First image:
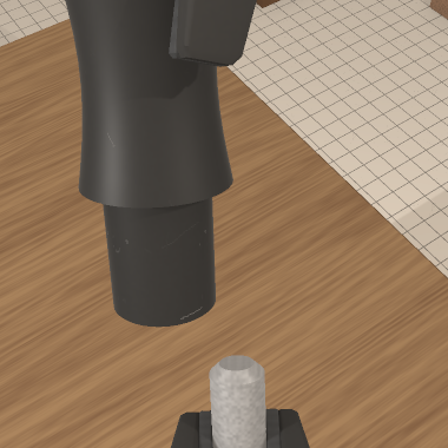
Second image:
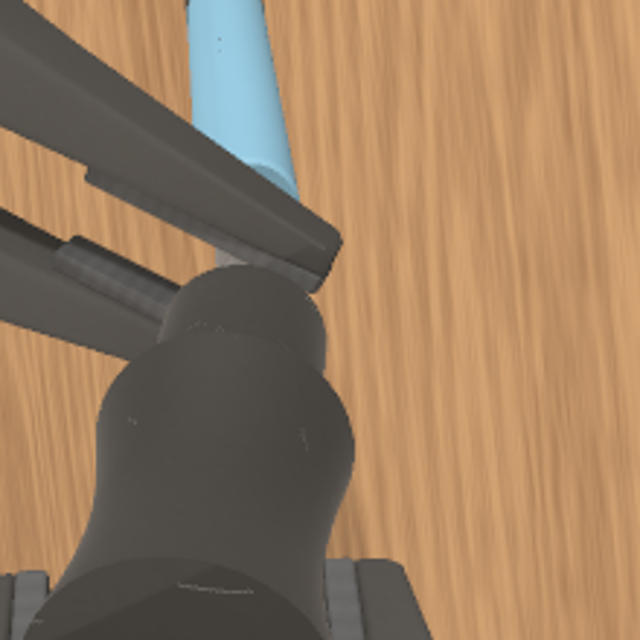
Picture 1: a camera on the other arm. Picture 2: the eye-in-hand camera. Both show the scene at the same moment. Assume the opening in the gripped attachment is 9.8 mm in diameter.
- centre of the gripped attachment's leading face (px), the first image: (165, 301)
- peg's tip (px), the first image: (236, 362)
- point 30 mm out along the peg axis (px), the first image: (229, 180)
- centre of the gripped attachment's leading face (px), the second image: (244, 337)
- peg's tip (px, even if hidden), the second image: (268, 372)
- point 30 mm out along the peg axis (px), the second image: (291, 559)
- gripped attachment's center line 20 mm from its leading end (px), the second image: (222, 457)
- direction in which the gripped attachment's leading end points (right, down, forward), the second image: [0.13, -0.37, 0.92]
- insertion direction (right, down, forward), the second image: [0.00, -0.41, 0.91]
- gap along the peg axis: 14 mm
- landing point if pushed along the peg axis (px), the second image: (237, 267)
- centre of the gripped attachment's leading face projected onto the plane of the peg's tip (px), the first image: (170, 385)
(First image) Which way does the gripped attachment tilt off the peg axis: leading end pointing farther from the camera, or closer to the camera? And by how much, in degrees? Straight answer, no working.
8° farther
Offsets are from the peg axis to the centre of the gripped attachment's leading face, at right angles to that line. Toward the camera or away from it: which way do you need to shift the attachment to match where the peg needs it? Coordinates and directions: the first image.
Away
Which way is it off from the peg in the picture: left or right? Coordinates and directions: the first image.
Left
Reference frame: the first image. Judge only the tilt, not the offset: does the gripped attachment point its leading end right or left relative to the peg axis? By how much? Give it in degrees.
0°
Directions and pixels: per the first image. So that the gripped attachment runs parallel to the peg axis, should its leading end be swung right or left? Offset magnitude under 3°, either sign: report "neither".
neither
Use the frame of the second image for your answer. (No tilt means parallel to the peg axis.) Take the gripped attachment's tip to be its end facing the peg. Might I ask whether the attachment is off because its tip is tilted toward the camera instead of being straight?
No
